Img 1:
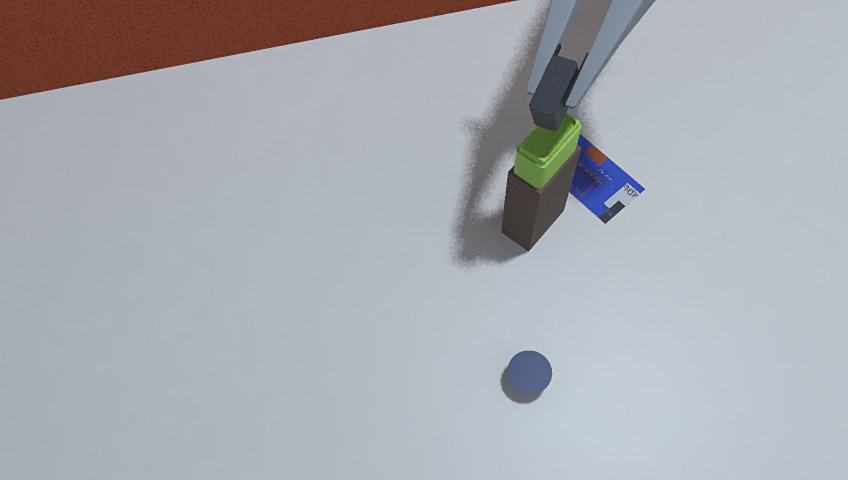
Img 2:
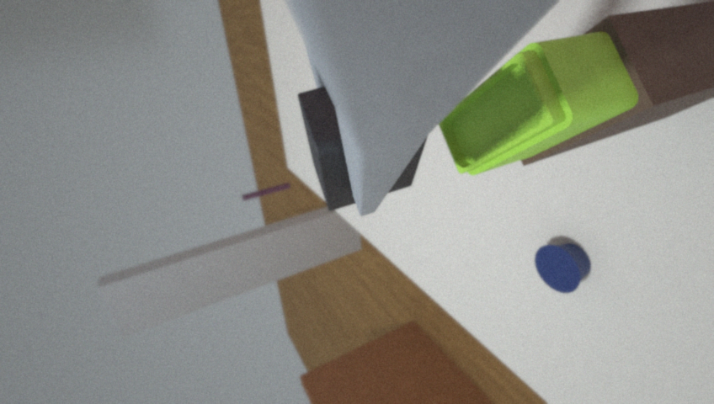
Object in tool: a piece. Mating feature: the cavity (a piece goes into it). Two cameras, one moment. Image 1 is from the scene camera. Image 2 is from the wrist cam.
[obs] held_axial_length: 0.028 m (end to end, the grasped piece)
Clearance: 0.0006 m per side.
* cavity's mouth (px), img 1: (550, 133)
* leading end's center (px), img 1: (556, 102)
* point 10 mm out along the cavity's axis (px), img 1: (551, 125)
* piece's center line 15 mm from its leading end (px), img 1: (554, 93)
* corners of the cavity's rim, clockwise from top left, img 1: (556, 107), (578, 121), (543, 160), (521, 145)
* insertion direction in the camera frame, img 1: [0.05, 0.43, 0.90]
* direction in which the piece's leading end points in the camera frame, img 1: [0.26, 0.23, 0.94]
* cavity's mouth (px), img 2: (484, 122)
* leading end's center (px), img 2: (408, 133)
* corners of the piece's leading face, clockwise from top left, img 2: (405, 57), (434, 119), (411, 189), (391, 142)
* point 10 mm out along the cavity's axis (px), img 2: (461, 128)
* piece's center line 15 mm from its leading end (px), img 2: (359, 147)
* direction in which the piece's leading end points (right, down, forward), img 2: [0.95, -0.30, 0.11]
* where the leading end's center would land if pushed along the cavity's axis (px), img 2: (491, 112)
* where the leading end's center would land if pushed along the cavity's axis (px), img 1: (551, 128)
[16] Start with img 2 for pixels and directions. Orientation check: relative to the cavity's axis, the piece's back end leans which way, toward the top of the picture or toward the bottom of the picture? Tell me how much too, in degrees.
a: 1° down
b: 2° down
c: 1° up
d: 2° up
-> b
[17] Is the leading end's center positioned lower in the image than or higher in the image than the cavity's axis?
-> higher
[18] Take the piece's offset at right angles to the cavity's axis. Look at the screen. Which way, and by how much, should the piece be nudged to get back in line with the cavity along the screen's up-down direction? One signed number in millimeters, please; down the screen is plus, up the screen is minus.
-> +2.5 mm
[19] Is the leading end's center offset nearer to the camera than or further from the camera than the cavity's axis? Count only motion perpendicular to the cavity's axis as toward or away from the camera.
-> nearer
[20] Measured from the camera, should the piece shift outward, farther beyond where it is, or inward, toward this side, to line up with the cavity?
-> Outward
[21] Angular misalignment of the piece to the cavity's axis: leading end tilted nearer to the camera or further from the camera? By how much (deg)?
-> 17° nearer
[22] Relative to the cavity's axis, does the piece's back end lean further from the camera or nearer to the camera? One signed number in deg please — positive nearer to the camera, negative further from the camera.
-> -17
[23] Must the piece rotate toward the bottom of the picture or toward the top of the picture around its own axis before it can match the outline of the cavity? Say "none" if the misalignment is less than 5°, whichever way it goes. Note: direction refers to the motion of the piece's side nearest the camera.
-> down
